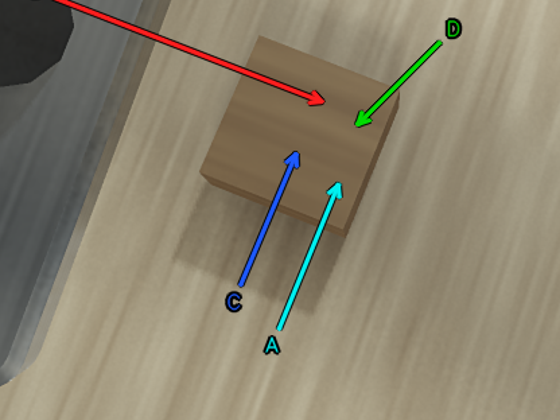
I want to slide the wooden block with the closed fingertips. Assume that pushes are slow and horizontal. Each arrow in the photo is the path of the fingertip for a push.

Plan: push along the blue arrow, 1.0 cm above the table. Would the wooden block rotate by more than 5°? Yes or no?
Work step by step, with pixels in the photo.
The push goes from (240, 284) to (295, 154).
In the photo, it goes mostly up.
The center of mass is at (303, 138).
The push's line passes through the center of mass.
Pushing up, through the center of mass, slides it with almost no turn.
Answer: No
